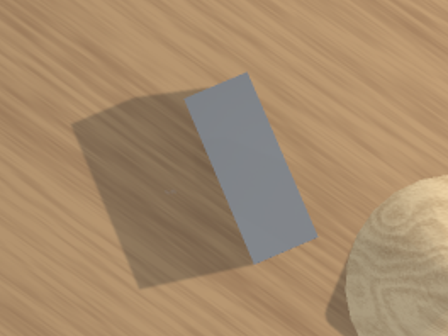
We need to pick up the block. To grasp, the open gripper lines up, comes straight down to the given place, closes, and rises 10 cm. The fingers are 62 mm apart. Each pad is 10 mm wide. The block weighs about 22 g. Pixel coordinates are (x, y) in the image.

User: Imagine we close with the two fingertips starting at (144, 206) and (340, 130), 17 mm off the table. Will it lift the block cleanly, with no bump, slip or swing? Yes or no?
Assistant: Yes
